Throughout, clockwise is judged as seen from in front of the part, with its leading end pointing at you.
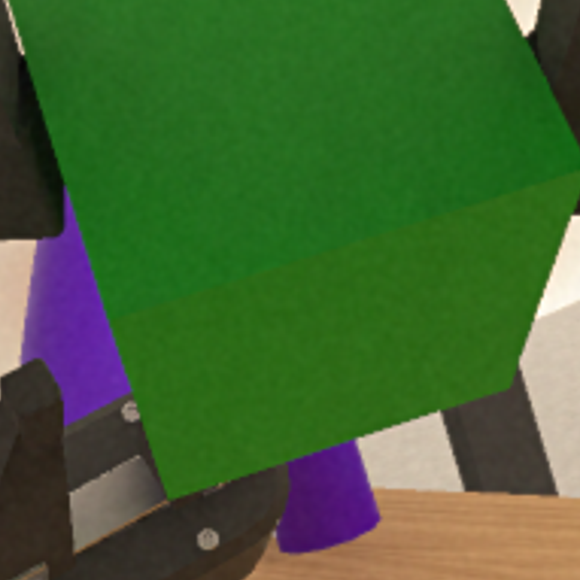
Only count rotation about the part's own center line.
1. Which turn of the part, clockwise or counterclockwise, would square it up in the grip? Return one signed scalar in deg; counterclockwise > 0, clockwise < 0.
+17
